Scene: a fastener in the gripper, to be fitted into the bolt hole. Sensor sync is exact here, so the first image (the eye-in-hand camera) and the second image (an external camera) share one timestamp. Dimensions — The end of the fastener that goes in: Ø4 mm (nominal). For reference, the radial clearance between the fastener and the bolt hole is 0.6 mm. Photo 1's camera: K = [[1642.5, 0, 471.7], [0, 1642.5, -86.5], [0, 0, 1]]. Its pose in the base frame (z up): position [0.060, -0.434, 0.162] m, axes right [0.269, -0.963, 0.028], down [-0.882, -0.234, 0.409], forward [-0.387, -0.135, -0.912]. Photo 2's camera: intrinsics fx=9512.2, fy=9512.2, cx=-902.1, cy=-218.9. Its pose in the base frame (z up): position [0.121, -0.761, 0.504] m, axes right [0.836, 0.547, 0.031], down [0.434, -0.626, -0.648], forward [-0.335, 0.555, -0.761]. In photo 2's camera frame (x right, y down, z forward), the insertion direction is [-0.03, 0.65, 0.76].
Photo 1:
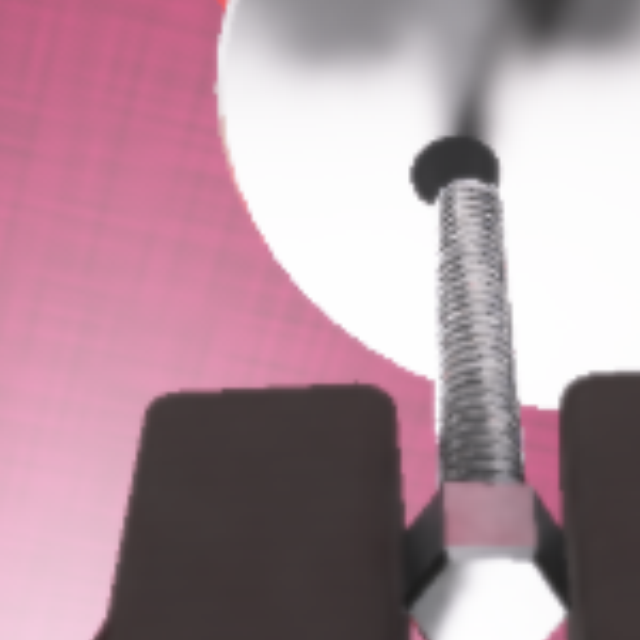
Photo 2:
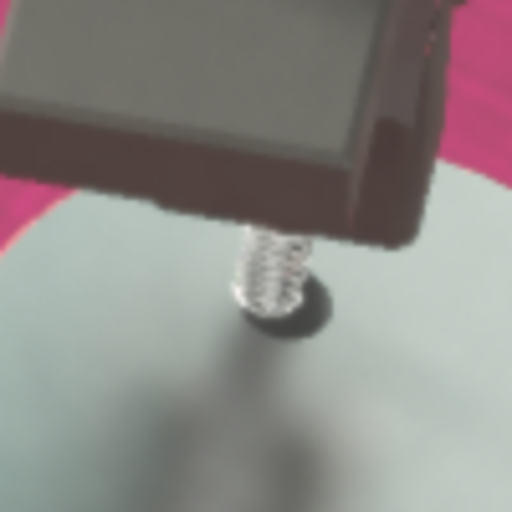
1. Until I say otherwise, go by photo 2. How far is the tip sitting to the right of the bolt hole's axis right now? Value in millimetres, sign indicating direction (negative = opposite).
-1
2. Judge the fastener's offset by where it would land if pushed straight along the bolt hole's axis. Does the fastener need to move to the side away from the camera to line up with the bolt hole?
Yes
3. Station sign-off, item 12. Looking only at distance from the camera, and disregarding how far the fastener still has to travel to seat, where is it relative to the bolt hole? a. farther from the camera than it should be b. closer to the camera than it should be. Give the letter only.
b
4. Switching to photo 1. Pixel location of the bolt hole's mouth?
(455, 175)
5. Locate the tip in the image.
(468, 207)
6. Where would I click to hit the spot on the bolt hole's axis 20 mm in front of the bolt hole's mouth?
(464, 419)
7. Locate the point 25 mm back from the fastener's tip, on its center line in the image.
(484, 548)
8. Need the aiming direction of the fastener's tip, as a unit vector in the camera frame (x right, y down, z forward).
[-0.03, -0.41, 0.91]
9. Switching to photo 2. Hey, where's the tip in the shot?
(268, 289)
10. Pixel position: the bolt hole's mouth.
(286, 302)
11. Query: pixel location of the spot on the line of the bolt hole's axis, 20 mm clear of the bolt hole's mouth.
(333, 78)
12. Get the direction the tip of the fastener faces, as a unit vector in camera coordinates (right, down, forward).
[-0.03, 0.65, 0.76]
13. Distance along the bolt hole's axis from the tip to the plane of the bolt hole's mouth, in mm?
2 mm
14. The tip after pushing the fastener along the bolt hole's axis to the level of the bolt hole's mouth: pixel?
(264, 307)
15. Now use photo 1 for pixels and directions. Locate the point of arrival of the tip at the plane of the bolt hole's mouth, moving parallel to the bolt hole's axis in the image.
(468, 191)
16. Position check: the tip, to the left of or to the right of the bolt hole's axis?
right
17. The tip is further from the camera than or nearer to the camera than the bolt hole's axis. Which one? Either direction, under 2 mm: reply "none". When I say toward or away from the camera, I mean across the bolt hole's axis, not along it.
none
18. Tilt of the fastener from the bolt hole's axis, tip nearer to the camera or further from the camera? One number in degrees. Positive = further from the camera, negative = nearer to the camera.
0
